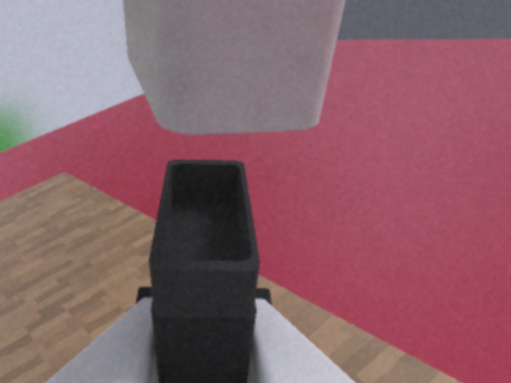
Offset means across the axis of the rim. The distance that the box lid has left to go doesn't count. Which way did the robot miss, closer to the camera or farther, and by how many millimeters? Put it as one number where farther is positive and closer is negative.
+6.8 mm
